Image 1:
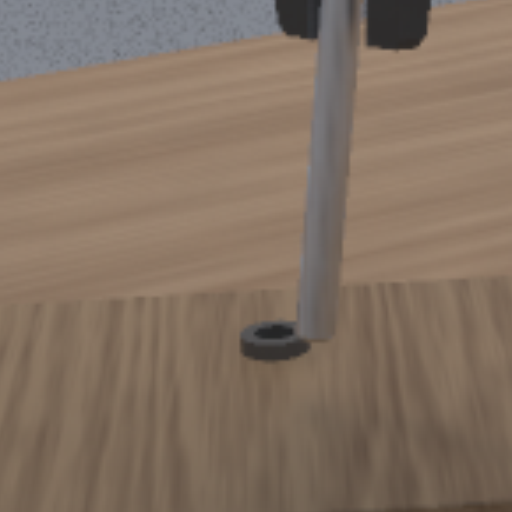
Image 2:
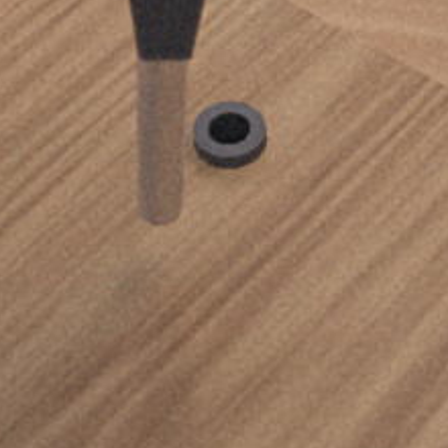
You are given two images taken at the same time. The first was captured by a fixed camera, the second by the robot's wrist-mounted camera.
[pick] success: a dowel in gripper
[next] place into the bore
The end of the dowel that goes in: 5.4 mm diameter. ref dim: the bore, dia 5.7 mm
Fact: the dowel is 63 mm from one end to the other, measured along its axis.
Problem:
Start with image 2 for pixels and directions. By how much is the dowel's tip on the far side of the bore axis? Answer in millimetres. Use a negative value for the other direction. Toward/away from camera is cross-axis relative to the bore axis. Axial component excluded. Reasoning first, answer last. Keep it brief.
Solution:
Image 2: tip at (159, 210), bore at (229, 128)
Image 1: tip at (315, 338), bore at (274, 332)
Let g be the gap along the axis, d the offset away from image 2's camera, and s the offset to the right in image 2
s ≈ -10.0 mm
In image 2 it looks -9.1 mm out along the axis: 0.66 g + 0.75 d + 0.03 s = -9.1
In image 1 it looks -1.1 mm out along the axis: 0.94 g + 0.24 d + 0.26 s = -1.1
Solving: g = 5.9 mm, d = -16.9 mm
Answer: -16.9
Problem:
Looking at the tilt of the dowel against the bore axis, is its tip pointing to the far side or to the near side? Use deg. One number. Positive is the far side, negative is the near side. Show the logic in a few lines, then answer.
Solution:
If it were straight, the dowel would be seen about 38° from end-on
It's seen about 34° from end-on
Its rear end leans 38 - 34 = 4° to the near side, so its tip points to the far side
Answer: 4
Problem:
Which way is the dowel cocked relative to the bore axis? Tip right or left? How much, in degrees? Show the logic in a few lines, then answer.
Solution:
Tip at (159, 210)
20 mm back along its center line: (161, 107)
If it were straight, that would be at (140, 100)
The difference has a component of 19.6 px right
At about 9.12 px/mm, that's 19.6 / 9.12 = 2.1 mm
Its rear end leans asin(2.1 / 20) = 6° that way, so its tip points left
Answer: 6° left
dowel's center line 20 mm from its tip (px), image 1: (326, 193)
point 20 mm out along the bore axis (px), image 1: (267, 197)
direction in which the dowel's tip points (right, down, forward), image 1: [-0.10, 0.97, 0.23]
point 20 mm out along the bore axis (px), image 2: (218, 20)
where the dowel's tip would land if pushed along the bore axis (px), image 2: (164, 239)
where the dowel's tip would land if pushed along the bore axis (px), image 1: (317, 378)
